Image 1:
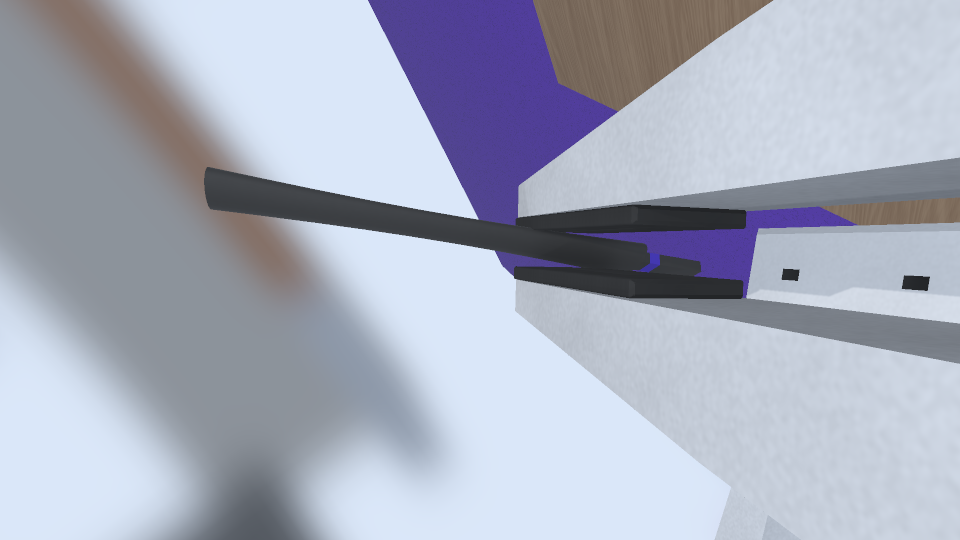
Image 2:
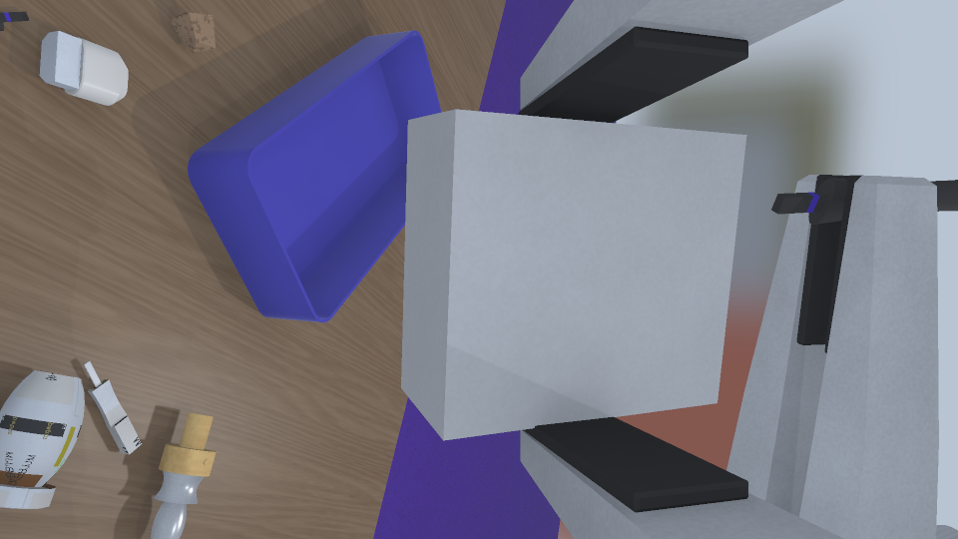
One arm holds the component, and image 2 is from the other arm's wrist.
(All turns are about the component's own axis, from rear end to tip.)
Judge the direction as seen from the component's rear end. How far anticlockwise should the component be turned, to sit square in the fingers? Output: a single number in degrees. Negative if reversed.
-22

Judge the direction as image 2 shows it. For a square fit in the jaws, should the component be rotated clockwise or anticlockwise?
anticlockwise
